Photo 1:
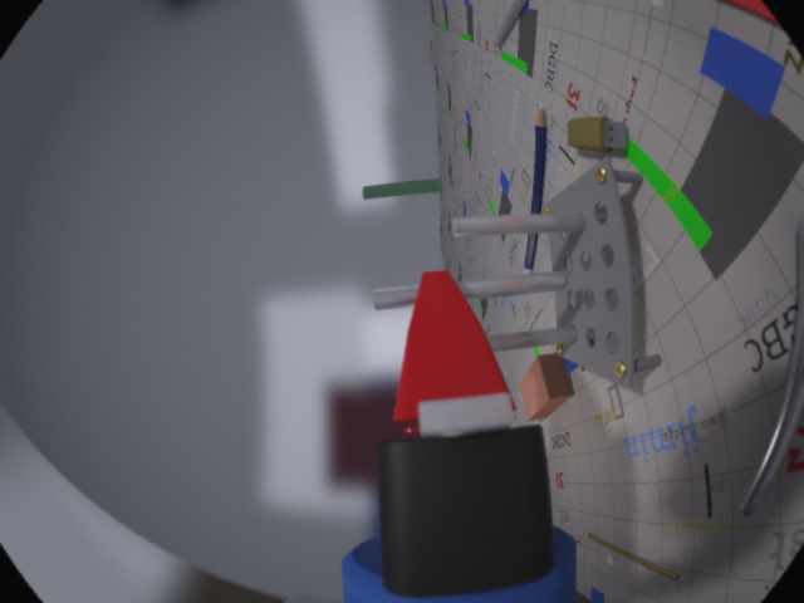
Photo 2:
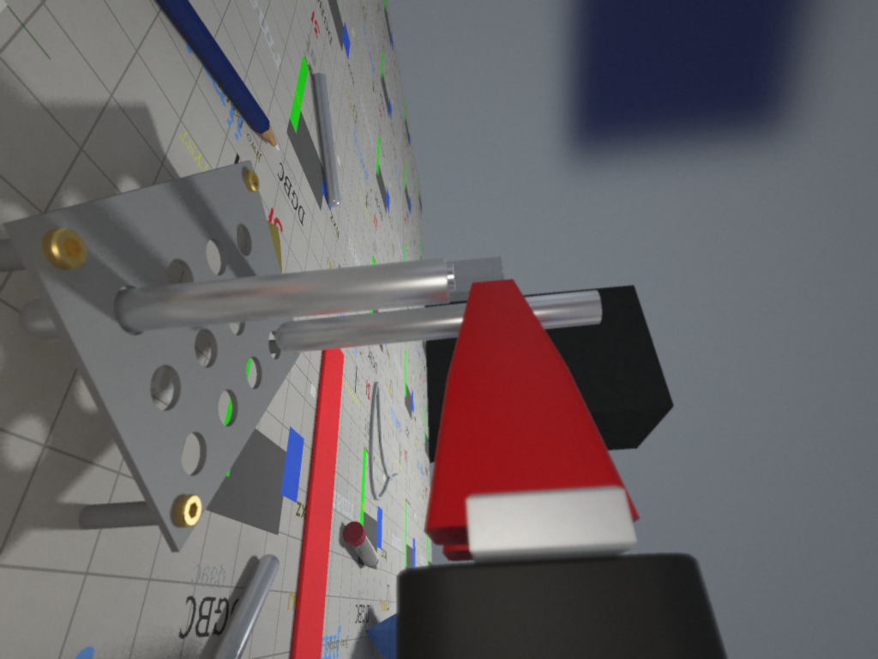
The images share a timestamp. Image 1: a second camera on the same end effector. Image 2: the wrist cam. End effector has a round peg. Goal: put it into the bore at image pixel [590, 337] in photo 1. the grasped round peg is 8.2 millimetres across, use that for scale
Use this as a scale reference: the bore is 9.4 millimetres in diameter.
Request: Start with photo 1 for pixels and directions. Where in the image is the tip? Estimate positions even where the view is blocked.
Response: [567, 280]
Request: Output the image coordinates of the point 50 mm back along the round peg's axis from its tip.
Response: [451, 292]
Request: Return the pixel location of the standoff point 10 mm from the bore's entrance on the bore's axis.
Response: [572, 340]
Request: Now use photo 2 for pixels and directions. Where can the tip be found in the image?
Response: [276, 338]
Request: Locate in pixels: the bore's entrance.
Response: [166, 387]
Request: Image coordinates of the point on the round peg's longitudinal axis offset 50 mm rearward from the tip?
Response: [471, 319]
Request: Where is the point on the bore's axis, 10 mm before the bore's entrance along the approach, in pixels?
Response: [213, 383]
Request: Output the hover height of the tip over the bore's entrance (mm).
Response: 13.1 mm
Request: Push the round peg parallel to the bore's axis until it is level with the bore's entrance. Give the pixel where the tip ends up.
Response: [227, 342]
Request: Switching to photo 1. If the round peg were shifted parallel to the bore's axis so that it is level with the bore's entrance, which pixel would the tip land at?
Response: [591, 278]
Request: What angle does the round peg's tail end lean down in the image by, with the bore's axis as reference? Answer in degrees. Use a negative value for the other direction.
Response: 1
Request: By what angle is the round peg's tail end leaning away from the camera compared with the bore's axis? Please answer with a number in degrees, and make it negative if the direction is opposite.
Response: 1
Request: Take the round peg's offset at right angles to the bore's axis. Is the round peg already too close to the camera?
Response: Yes
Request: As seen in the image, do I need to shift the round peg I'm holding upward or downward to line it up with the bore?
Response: downward
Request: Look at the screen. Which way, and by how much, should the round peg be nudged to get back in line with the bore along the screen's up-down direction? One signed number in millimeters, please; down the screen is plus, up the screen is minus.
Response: +26.0 mm
